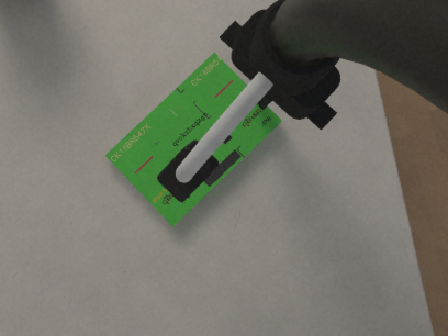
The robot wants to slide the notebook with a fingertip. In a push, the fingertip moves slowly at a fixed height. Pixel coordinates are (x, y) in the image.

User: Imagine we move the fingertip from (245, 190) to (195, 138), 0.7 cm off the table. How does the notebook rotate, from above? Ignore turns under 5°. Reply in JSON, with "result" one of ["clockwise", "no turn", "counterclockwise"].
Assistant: {"result": "no turn"}
